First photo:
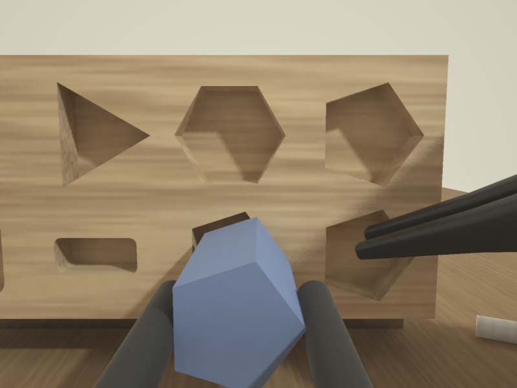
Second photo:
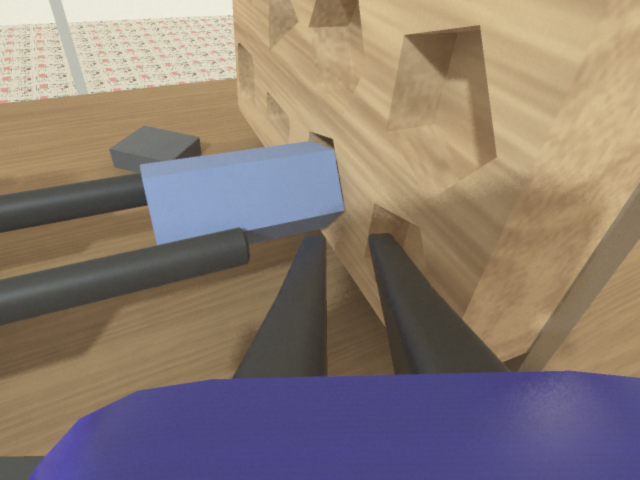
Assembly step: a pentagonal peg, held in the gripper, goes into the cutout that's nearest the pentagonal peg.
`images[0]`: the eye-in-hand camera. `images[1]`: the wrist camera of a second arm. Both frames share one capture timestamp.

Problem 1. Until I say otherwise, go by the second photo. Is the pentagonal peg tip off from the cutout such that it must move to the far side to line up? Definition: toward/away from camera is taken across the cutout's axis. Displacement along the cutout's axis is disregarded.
yes

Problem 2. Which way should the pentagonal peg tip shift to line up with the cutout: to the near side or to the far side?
far side

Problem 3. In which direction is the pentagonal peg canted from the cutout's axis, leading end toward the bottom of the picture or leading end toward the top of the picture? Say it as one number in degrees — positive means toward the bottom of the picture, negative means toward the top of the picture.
0

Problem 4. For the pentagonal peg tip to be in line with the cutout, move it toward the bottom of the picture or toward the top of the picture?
up

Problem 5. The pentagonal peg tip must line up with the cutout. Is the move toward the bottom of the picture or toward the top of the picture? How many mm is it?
3.6 mm up

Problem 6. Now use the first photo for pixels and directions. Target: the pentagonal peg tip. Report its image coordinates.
(242, 260)

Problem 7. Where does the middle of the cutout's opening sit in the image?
(230, 256)

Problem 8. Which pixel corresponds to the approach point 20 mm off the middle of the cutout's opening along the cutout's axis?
(227, 271)

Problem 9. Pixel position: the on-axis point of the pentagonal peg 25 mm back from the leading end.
(239, 280)

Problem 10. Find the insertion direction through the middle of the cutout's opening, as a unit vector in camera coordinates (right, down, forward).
[0.00, -0.12, 0.99]

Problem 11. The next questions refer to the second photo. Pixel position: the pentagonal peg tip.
(323, 183)

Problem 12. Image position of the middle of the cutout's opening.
(322, 174)

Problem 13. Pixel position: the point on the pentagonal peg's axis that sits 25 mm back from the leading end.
(260, 195)

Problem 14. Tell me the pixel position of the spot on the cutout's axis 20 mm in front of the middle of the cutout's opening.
(273, 182)

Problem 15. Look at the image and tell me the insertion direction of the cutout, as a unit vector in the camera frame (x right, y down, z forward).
[0.92, -0.21, 0.34]

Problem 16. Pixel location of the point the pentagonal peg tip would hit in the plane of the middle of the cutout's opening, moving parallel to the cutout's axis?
(327, 183)

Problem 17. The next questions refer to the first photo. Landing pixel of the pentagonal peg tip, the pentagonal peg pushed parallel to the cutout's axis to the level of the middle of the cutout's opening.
(242, 258)

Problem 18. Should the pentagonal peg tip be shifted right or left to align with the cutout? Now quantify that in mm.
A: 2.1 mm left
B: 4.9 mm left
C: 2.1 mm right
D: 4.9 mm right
B

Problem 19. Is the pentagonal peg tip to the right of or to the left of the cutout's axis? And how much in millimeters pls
4.9 mm right

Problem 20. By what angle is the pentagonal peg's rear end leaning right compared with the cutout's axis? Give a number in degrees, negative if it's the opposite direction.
0
